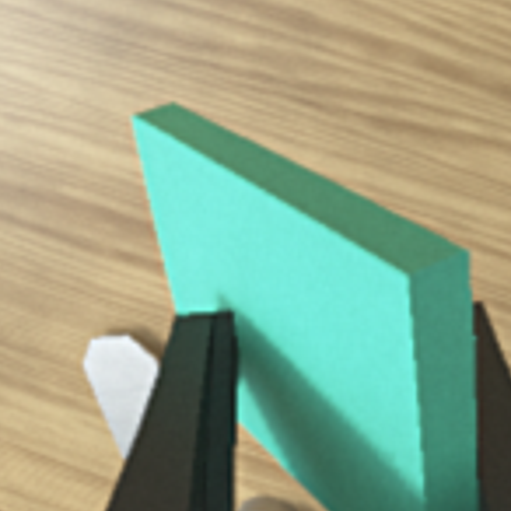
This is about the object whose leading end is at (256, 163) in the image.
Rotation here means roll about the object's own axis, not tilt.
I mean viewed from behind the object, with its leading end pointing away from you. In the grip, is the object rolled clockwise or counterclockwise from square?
Clockwise
